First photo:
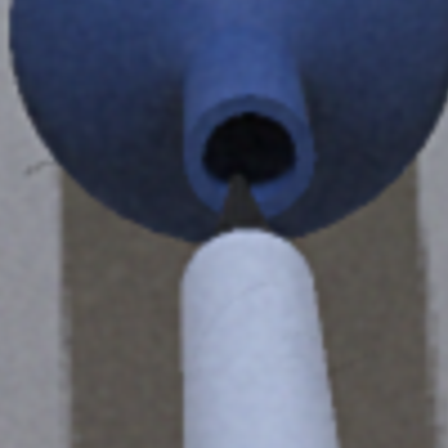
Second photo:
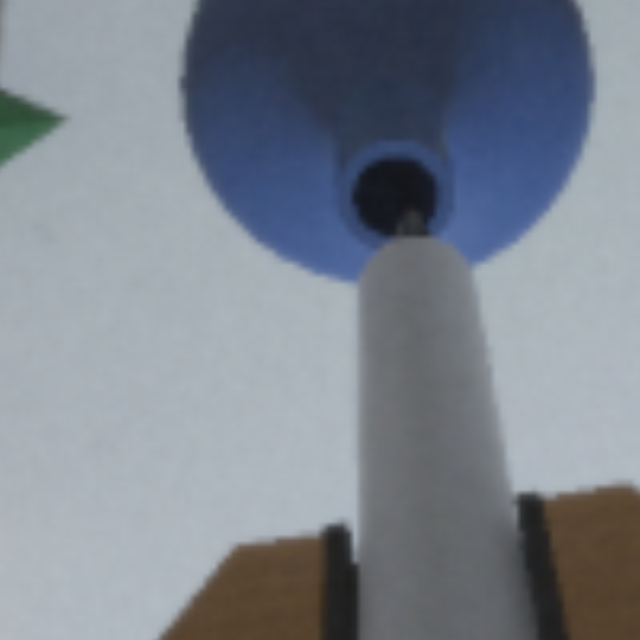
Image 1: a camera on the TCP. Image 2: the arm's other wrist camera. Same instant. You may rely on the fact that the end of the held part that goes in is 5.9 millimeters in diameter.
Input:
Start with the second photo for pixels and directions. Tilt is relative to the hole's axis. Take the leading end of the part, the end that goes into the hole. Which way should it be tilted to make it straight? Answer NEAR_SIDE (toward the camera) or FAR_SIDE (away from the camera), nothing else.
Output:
NEAR_SIDE
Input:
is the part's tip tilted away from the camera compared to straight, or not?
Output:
yes
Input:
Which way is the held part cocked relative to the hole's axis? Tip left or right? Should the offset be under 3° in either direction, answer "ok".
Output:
ok
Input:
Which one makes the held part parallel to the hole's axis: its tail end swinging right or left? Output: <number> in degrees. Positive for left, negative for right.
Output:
0.0
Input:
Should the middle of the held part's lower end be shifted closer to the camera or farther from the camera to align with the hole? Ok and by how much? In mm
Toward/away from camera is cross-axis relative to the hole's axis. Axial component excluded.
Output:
0.1 mm farther
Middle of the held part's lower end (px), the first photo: (238, 182)
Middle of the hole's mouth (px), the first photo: (249, 157)
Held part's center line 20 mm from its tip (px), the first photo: (247, 289)
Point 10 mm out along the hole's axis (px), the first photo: (254, 201)
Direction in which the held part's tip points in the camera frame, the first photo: [0.01, -0.25, 0.97]
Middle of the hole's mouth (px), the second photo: (395, 196)
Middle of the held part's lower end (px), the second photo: (410, 216)
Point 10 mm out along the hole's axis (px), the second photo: (398, 233)
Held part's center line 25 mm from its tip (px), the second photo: (418, 313)
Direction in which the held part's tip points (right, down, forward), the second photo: [0.02, -0.13, 0.99]
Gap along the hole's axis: 6.0 mm
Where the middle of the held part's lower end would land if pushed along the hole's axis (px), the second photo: (408, 195)
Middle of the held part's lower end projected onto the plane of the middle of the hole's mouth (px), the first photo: (235, 157)
